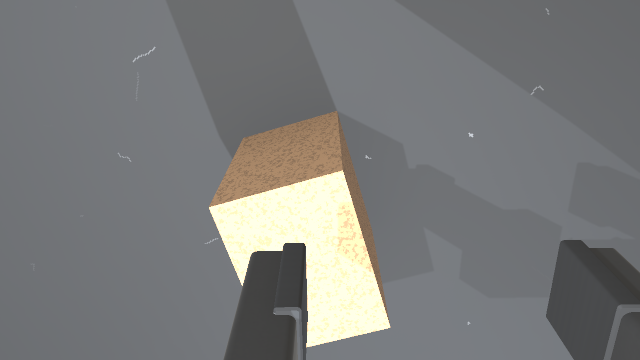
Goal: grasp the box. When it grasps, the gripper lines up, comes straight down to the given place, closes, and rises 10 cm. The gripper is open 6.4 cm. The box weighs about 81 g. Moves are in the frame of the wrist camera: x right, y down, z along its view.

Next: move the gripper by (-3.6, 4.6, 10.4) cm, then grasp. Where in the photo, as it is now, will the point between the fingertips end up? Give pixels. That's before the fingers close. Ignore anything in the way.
(303, 332)

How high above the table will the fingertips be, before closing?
6.3 cm

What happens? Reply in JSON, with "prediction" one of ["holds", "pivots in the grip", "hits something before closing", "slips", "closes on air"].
{"prediction": "slips"}
